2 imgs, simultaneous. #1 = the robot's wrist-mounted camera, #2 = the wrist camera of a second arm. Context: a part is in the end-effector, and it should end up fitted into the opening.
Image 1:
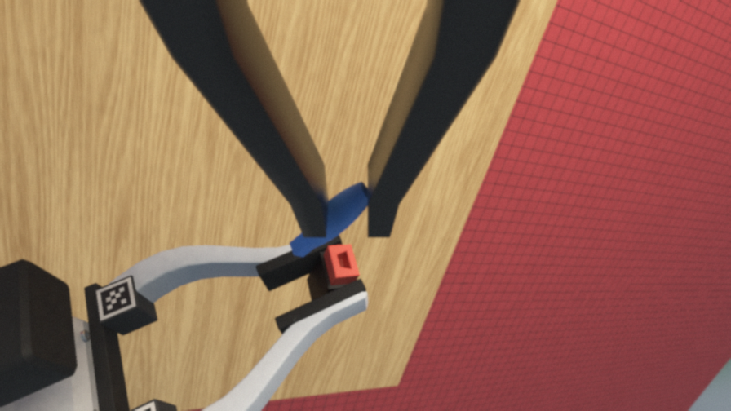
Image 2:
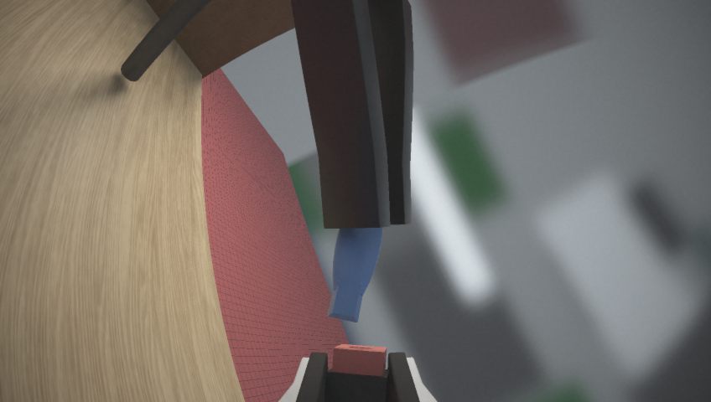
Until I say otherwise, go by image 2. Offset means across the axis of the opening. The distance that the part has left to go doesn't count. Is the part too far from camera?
No
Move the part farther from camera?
Yes
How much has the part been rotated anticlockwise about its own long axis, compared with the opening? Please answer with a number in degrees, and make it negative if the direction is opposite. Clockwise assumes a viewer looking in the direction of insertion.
+14
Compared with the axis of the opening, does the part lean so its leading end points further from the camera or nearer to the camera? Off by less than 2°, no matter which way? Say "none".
Nearer
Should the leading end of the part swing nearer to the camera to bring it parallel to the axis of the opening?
No
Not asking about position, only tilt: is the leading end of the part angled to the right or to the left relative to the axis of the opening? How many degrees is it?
Left, 7°
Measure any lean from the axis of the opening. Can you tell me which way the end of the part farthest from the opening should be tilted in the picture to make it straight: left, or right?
Left
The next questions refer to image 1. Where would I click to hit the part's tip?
(295, 248)
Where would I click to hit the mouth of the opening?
(343, 259)
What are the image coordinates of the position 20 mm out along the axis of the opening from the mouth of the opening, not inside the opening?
(357, 236)
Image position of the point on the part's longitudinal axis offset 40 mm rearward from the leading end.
(357, 197)
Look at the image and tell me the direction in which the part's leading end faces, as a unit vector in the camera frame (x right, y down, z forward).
[-0.65, 0.51, 0.57]
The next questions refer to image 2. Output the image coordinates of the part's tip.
(342, 317)
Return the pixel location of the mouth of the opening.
(361, 347)
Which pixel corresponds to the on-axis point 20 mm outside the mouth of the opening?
(365, 288)
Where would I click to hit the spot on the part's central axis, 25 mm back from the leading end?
(359, 239)
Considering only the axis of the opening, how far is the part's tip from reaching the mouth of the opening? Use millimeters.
10.2 mm
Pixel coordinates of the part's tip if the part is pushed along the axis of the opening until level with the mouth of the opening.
(339, 356)
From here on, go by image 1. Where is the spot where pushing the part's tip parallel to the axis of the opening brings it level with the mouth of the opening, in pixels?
(290, 261)
